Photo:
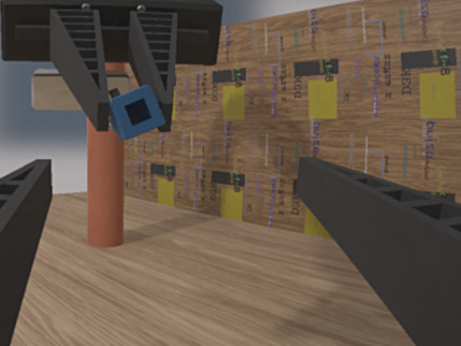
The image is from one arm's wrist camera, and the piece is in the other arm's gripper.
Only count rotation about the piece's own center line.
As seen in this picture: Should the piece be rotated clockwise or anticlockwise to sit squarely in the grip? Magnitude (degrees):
clockwise, 23 degrees
